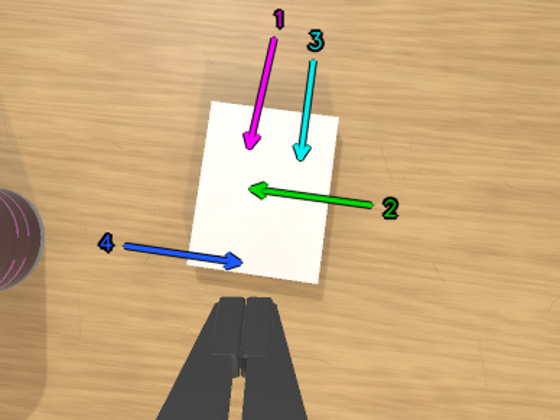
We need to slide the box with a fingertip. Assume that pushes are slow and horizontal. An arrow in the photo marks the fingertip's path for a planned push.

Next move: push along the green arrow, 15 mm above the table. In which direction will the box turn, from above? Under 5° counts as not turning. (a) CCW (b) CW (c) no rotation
c
